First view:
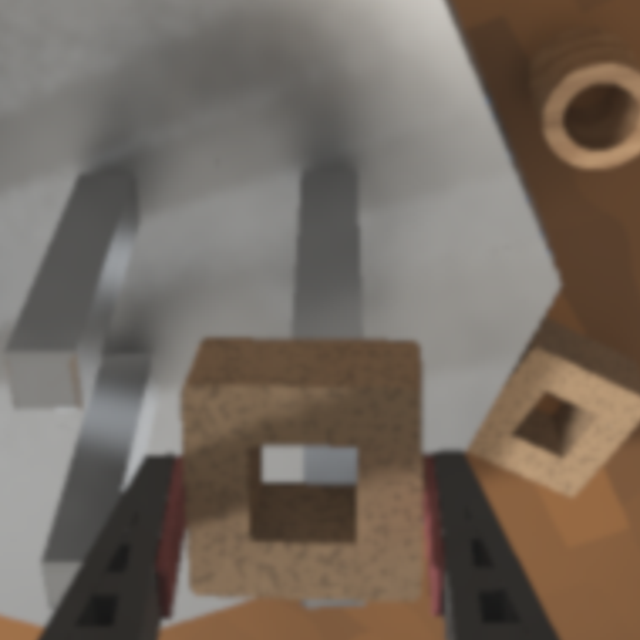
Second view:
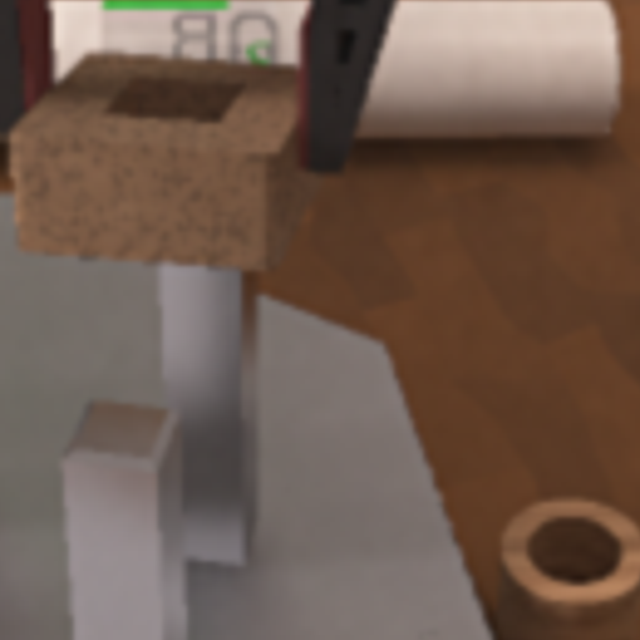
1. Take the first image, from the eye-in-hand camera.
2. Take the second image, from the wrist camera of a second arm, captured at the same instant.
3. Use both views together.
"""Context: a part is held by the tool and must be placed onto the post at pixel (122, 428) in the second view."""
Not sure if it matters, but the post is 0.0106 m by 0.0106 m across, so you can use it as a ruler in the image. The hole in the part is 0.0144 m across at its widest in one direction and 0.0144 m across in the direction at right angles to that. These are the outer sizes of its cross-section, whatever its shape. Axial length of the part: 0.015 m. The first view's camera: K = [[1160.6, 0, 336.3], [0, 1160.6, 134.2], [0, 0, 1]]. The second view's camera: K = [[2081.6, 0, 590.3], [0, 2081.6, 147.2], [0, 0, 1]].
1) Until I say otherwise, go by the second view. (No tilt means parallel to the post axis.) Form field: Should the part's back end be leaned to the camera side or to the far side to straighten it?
The back end should be leaned 12° to the camera side.
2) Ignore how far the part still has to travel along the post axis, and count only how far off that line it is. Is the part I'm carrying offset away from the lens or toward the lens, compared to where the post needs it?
It's offset away from the lens.
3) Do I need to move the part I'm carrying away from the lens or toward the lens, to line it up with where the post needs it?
I need to move it toward the lens.
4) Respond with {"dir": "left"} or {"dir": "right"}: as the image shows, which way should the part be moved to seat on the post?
{"dir": "left"}
